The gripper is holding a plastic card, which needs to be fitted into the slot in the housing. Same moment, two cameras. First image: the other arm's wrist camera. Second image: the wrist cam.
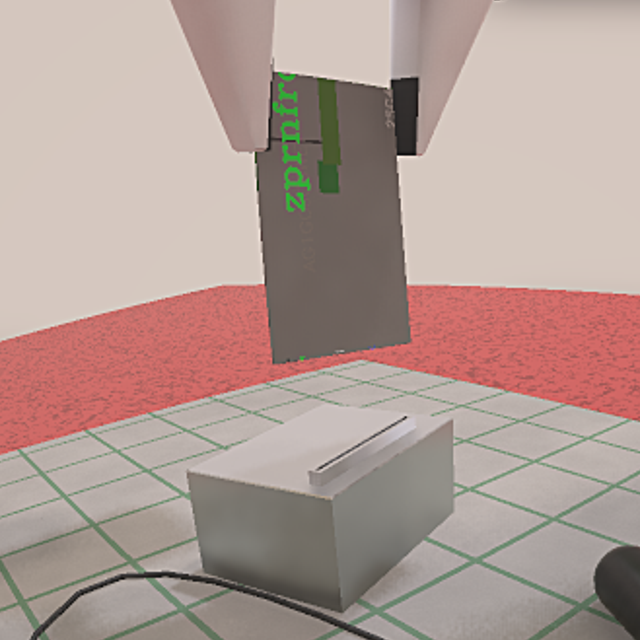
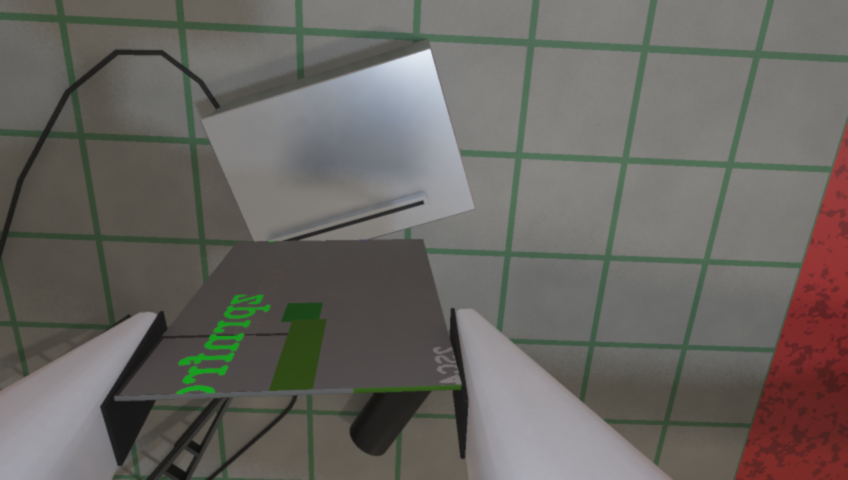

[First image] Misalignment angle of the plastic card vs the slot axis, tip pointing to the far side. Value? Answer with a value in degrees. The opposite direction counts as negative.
-7
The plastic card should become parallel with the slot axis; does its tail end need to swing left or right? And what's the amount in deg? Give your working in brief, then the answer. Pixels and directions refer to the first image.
Tip at (347, 353)
50 mm back along its center line: (333, 190)
If it were straight, that would be at (337, 188)
The difference has a component of 4.4 px left
At about 3.38 px/mm, that's 4.4 / 3.38 = 1.3 mm
Its tail end leans asin(1.3 / 50) = 1° that way, so its tip points right
Answer: 1° right
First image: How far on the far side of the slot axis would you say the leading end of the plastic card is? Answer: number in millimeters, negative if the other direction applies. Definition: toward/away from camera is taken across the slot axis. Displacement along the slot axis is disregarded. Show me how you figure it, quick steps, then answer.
The first image: tip at (347, 353), slot at (366, 440)
The second image: tip at (331, 241), slot at (346, 224)
Let g be the gap along the axis, d the offset away from the first image's camera, and s the offset to the right in the first image
s ≈ -4.4 mm
In the first image it looks 26.9 mm out along the axis: 0.95 g + 0.32 d = 26.9
In the second image it looks 6.1 mm out along the axis: 0.37 g - 0.86 d + 0.36 s = 6.1
Solving: g = 27.4 mm, d = 2.8 mm
Answer: 2.8
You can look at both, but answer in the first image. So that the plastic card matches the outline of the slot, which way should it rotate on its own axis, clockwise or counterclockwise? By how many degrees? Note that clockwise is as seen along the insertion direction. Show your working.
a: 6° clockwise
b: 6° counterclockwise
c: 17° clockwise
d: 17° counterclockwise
Across its tip, its midline runs from (277, 364) to (407, 343)
Matched to the slot, that would run from (296, 364) to (389, 344)
So it's rolled about 17° clockwise
Answer: d
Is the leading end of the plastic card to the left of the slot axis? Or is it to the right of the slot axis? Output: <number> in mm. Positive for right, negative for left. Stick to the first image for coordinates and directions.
-4.4
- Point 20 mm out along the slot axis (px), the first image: (363, 378)
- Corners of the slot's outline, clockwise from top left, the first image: (316, 468), (405, 416), (409, 417), (320, 469)
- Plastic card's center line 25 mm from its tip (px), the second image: (324, 268)
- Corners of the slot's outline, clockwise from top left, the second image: (272, 243), (420, 200), (422, 204), (274, 247)
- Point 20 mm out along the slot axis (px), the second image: (339, 247)
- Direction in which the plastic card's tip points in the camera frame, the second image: [-0.07, -0.28, 0.96]
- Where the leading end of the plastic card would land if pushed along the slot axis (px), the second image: (341, 210)
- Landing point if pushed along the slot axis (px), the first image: (352, 438)
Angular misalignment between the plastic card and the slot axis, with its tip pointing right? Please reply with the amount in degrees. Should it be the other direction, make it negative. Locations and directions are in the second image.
-1
